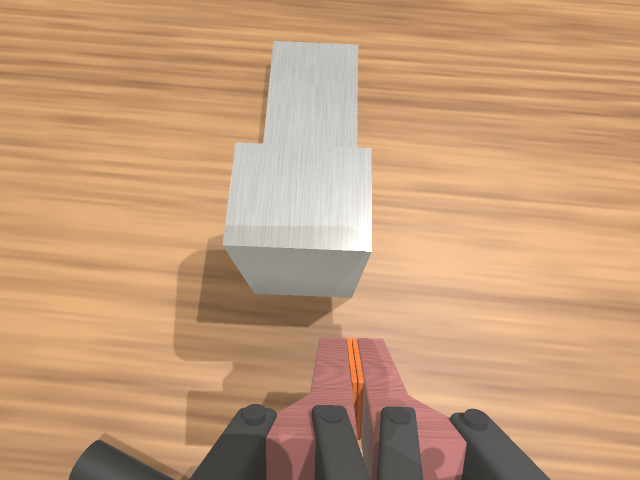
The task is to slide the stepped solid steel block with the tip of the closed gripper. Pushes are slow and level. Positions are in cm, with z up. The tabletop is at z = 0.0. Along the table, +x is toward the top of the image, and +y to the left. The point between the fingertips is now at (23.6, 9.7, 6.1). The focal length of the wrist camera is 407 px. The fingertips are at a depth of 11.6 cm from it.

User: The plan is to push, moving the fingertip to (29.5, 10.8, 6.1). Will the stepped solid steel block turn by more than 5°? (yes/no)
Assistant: no

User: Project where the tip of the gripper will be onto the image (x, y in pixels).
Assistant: (313, 177)

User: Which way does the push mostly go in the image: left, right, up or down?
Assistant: up

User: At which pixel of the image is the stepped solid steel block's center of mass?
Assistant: (307, 185)
